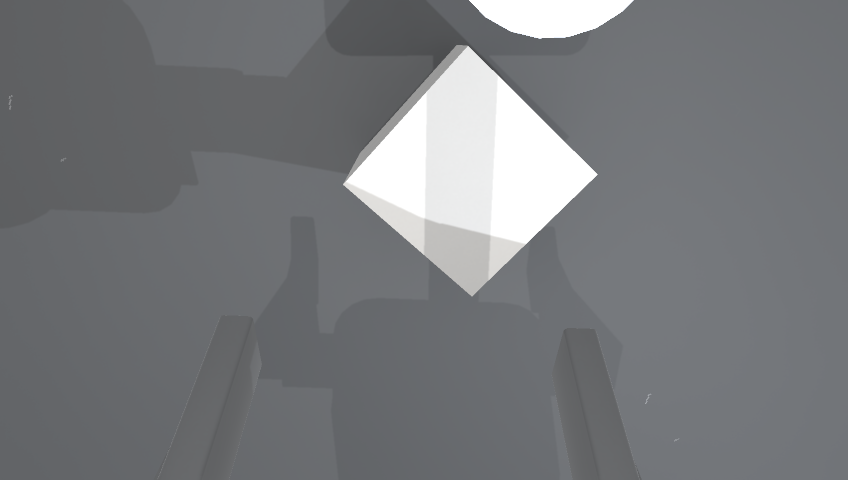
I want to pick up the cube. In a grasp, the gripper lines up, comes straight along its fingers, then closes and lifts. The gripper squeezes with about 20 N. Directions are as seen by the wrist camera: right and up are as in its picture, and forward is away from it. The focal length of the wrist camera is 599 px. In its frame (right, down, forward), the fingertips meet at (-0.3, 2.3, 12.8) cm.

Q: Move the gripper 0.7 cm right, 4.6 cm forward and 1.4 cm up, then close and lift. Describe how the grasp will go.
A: A finger catches its edge, and pushes it aside.

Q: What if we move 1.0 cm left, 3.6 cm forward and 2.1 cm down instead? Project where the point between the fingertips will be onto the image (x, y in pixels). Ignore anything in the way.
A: (375, 400)

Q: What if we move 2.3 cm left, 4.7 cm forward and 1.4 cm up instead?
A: (332, 268)

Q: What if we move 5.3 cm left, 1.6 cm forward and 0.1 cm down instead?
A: (190, 339)
